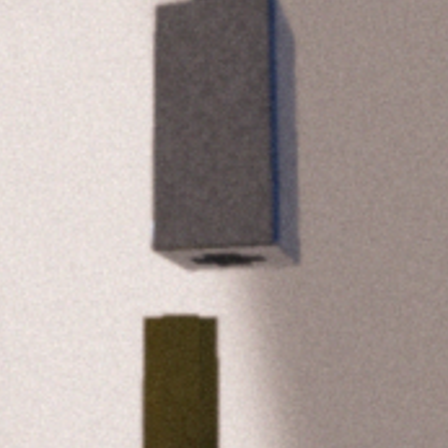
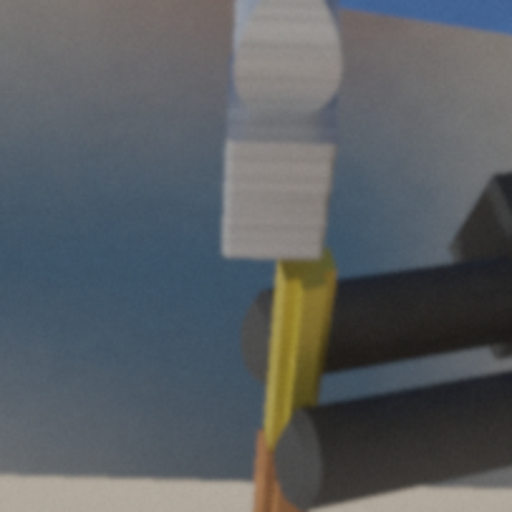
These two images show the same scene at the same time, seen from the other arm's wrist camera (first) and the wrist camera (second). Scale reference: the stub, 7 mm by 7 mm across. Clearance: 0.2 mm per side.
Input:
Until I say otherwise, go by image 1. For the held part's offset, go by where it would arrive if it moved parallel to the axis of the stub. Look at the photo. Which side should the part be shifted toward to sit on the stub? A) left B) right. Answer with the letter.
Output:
A
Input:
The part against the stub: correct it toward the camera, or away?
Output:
toward the camera
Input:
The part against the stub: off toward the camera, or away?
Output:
away
